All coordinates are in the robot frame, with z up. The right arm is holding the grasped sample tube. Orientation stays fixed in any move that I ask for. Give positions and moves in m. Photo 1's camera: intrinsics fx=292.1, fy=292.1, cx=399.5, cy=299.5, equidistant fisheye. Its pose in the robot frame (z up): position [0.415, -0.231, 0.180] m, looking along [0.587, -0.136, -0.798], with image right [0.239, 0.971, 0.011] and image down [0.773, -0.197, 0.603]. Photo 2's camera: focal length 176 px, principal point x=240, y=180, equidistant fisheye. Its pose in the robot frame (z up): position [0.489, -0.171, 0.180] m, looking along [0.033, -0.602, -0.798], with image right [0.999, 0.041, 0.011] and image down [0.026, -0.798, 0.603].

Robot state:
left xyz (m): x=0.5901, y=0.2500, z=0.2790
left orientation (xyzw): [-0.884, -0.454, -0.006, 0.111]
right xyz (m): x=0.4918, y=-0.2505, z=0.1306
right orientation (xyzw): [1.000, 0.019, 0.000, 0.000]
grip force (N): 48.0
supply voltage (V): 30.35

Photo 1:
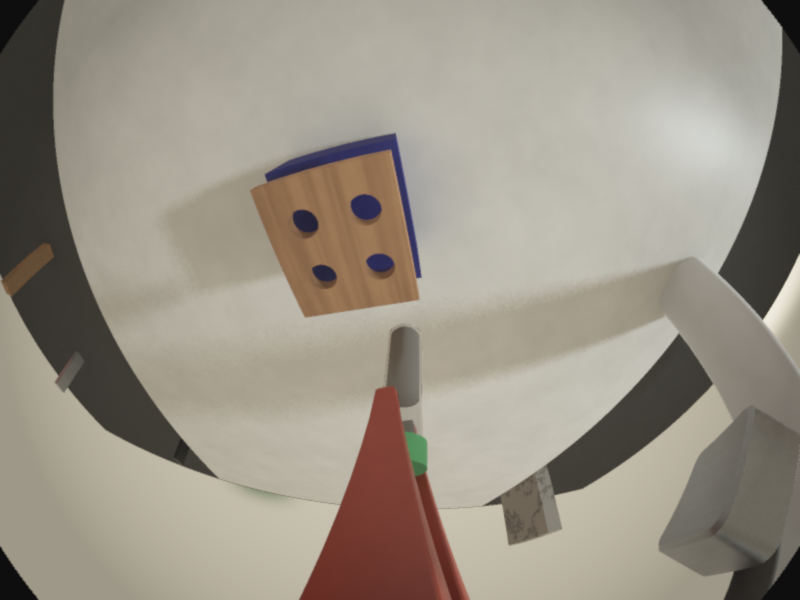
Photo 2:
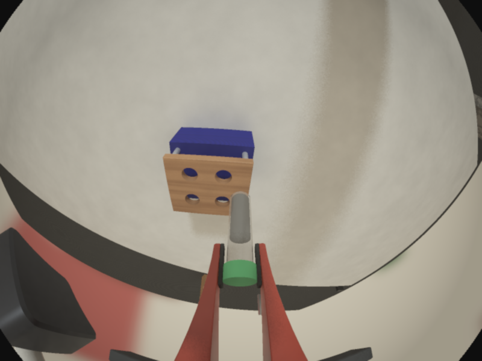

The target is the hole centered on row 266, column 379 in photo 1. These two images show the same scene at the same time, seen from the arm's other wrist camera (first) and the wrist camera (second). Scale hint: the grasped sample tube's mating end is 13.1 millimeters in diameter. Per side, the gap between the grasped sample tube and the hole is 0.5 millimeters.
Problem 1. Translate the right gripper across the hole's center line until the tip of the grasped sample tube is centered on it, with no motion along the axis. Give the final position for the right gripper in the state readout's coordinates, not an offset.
x=0.4785, y=-0.2586, z=0.1306
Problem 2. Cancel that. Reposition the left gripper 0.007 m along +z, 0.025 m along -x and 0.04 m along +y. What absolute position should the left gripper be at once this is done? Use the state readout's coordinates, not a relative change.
x=0.5651, y=0.2900, z=0.2860
